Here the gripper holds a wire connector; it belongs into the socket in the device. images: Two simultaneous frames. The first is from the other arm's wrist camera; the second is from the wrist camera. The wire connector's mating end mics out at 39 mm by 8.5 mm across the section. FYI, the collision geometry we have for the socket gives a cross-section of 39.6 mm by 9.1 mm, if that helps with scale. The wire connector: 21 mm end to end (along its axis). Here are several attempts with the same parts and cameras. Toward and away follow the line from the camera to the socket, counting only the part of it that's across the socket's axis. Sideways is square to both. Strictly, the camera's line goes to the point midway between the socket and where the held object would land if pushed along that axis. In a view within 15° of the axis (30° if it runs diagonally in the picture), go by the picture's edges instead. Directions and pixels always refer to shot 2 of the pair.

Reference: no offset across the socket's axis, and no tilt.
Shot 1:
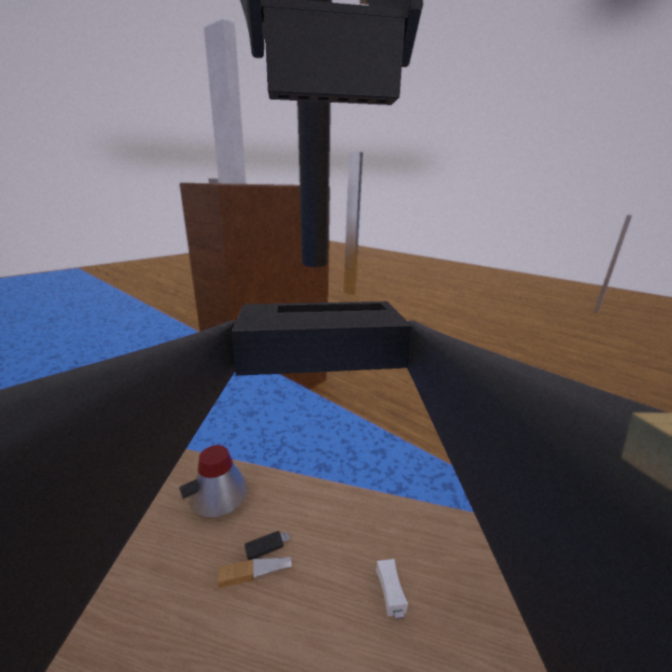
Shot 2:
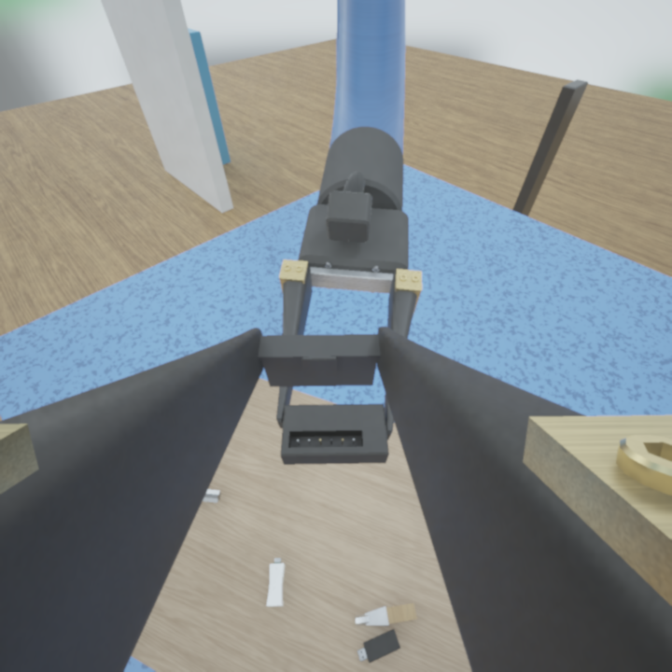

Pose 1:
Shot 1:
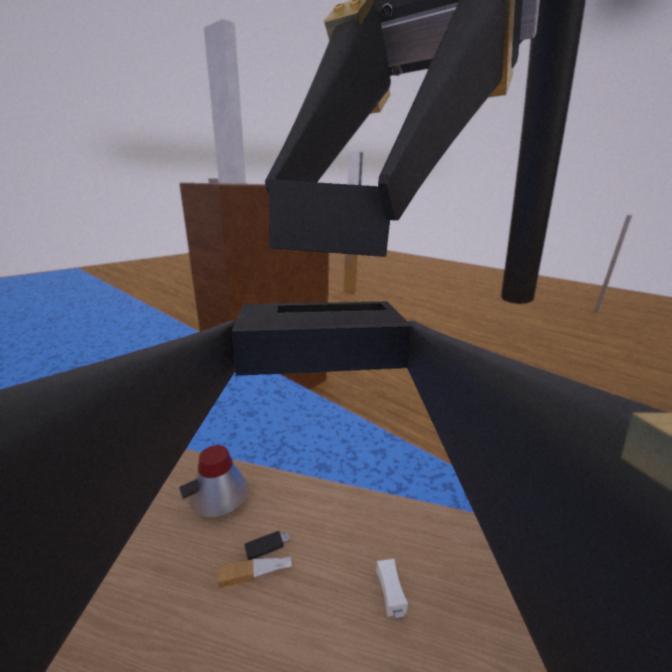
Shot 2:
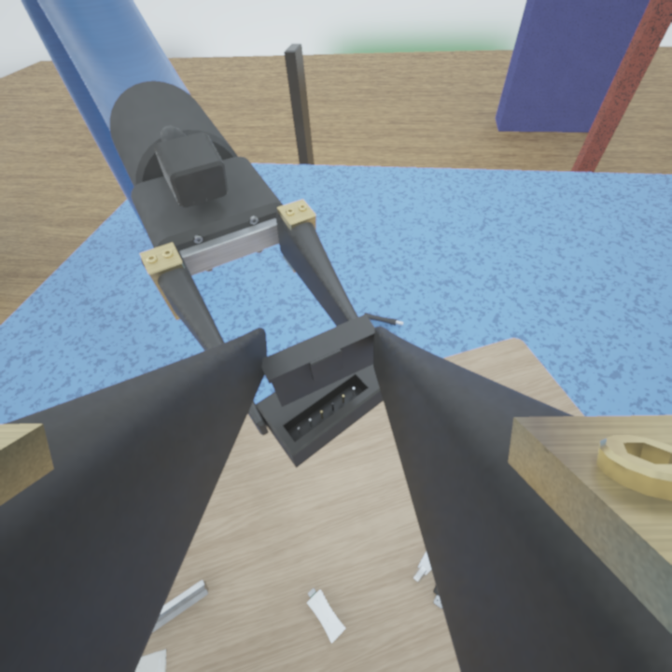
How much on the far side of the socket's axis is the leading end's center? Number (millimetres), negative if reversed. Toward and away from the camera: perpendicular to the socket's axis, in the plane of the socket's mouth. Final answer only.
+3
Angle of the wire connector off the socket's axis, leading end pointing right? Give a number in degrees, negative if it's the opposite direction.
+3
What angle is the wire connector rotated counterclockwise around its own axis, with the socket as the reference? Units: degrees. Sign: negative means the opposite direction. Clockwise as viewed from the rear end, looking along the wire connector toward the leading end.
-12

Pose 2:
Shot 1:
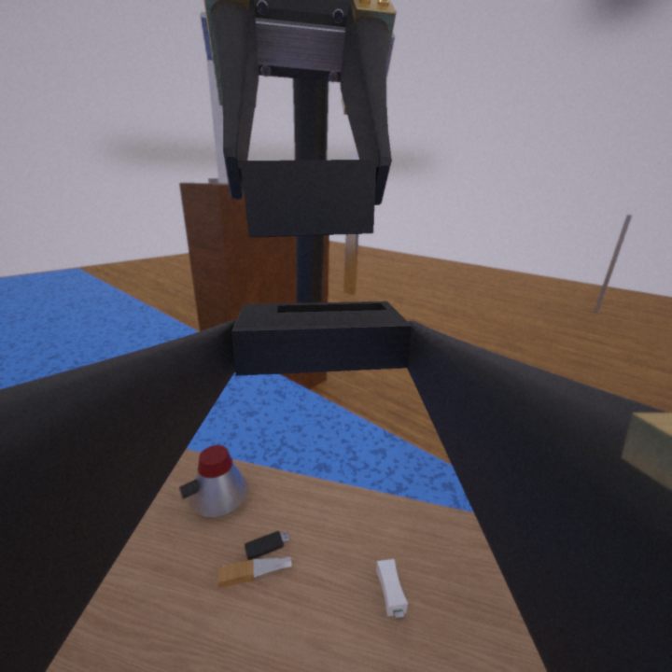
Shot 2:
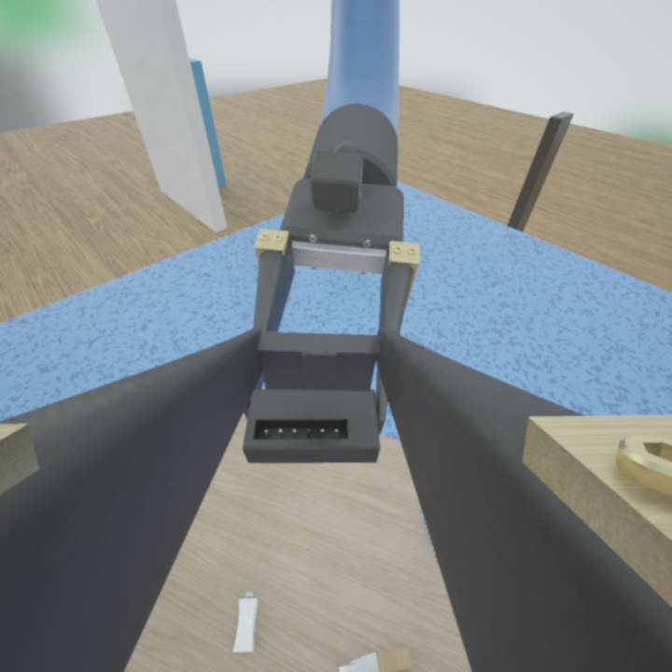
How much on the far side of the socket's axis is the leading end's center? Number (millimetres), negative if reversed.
+5
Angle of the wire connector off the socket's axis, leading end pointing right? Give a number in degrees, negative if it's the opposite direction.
-2
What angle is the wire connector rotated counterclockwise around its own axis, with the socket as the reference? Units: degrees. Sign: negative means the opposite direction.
0

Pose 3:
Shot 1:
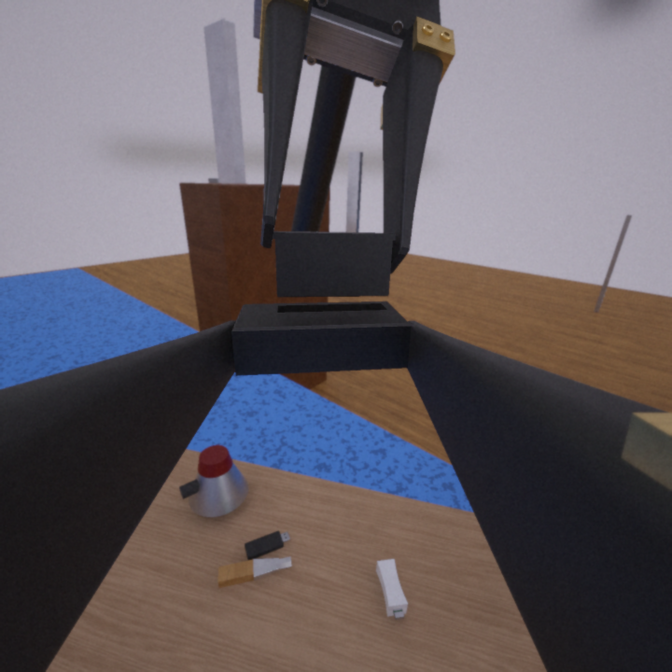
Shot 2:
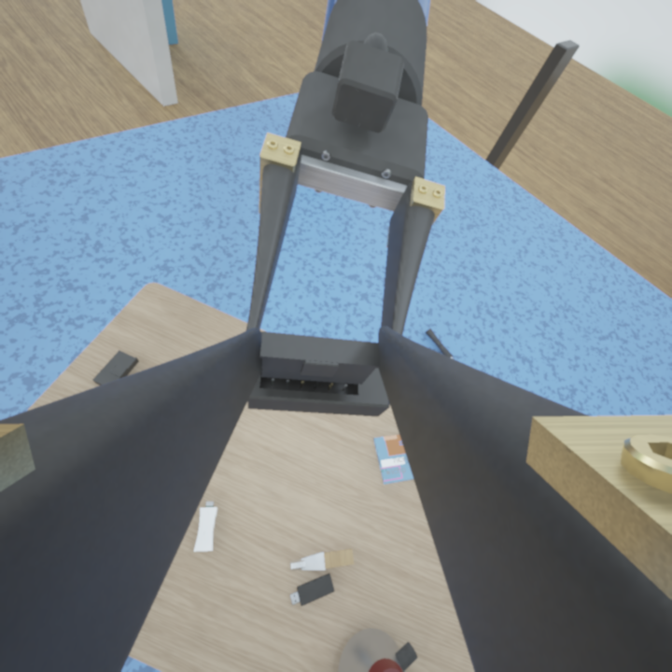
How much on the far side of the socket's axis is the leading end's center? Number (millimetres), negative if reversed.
+2
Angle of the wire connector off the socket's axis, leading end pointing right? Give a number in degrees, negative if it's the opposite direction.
0
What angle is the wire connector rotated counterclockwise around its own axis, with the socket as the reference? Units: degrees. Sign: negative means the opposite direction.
0
